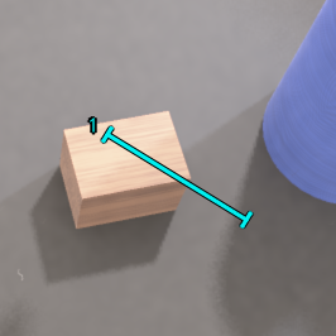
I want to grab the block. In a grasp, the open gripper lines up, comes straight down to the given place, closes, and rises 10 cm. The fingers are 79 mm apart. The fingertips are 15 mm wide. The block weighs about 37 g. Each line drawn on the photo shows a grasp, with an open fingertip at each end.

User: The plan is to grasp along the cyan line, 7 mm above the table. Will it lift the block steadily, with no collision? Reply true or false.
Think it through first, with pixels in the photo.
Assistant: Open fingertips: (107, 134) and (246, 219)
Way in: clear.
The fingers overlap it by 28 mm from their tips.
They meet a corner or a slope.
That's too steep for friction to hold.
Answer: false
